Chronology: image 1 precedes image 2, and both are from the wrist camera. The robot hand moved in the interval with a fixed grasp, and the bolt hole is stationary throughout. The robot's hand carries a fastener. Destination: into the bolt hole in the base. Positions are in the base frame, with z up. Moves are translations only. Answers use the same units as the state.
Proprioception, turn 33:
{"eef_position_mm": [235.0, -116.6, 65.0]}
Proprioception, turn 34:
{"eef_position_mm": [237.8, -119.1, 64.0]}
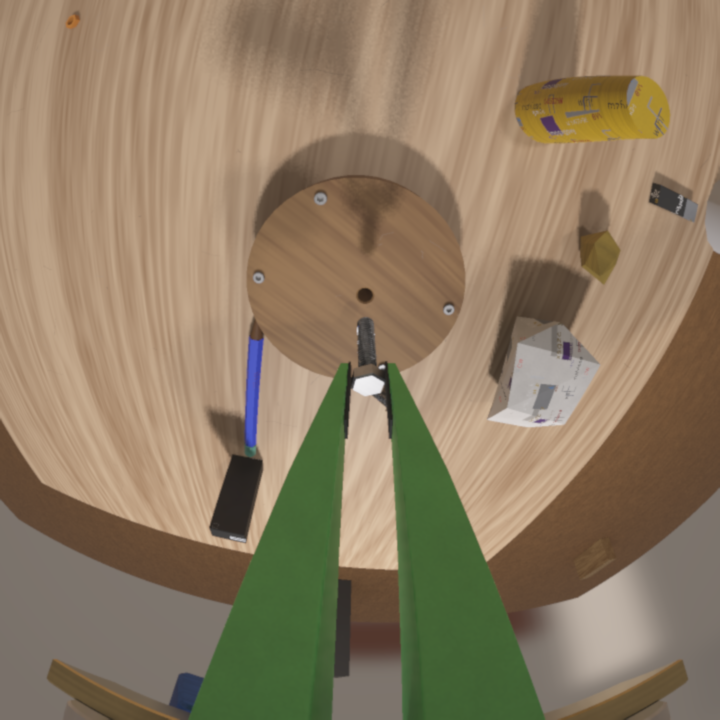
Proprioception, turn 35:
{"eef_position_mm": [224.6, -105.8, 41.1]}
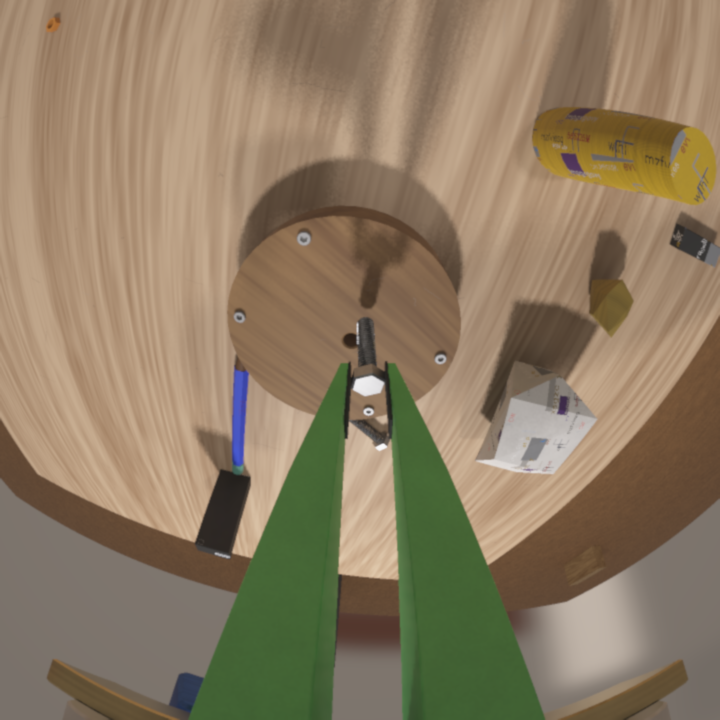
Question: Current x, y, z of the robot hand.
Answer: [224.6, -105.8, 41.1]
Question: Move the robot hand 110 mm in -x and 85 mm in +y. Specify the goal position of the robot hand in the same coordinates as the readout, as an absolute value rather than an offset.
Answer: [114.6, -20.8, 41.1]
